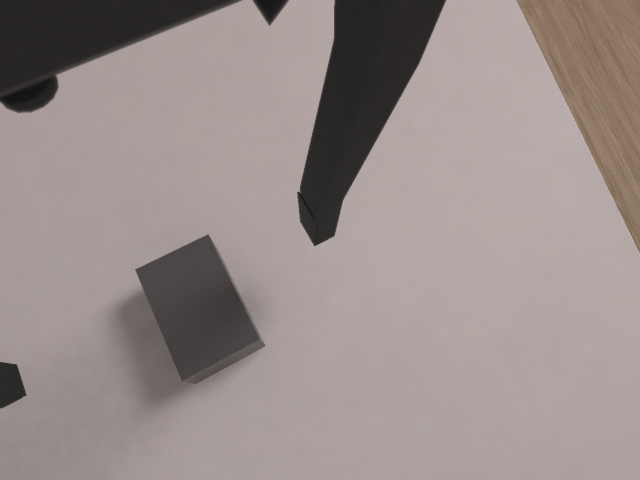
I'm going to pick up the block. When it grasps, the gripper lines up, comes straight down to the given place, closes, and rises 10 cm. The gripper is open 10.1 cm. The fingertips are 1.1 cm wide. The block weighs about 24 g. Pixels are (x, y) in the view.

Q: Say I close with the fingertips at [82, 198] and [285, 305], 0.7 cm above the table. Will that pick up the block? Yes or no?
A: No
